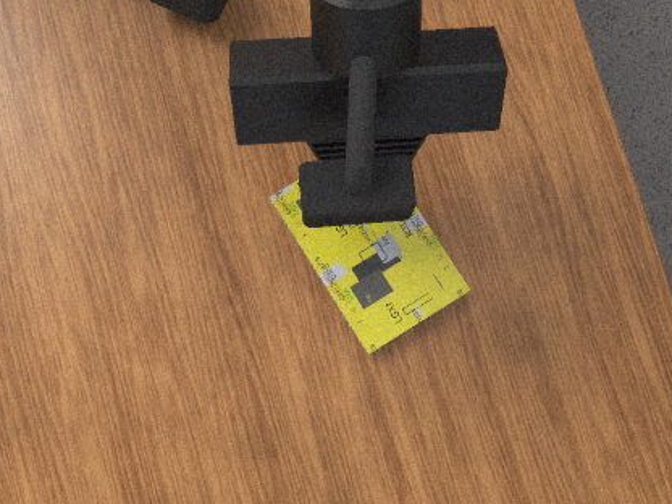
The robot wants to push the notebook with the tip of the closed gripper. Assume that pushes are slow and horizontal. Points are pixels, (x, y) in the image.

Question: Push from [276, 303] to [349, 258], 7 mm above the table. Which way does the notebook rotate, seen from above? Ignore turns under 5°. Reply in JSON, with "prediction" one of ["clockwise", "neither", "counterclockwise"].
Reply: {"prediction": "neither"}

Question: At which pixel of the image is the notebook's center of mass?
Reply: [369, 244]

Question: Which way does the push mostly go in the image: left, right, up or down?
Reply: right
